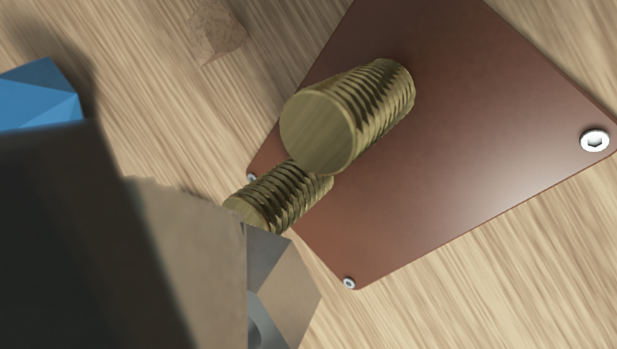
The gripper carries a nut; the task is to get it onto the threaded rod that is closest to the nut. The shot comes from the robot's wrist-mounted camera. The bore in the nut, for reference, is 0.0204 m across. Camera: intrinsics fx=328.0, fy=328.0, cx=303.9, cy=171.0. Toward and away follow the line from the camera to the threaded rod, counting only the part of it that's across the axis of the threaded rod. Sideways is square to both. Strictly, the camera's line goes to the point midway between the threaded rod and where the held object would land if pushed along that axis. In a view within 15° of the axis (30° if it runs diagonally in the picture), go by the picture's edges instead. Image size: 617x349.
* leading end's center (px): [260, 269]
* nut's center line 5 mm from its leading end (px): [250, 283]
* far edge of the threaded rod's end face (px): [231, 237]
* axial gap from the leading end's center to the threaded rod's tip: 6.9 mm
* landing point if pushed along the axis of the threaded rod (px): [275, 254]
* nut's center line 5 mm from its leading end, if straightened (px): [248, 281]

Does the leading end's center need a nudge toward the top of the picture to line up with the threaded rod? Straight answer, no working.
yes

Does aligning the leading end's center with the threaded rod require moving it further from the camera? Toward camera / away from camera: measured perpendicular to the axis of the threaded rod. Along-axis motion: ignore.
yes

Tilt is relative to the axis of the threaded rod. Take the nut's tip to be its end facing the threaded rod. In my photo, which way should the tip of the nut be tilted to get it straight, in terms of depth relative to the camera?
Toward the camera

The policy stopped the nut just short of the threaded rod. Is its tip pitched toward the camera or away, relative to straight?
Its tip is pitched away from the camera.

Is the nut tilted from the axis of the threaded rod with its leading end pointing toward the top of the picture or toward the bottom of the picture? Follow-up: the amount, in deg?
9 degrees up

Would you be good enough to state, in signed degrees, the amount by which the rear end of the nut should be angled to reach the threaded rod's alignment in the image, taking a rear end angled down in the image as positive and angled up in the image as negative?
-9°
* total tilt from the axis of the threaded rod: 10 degrees
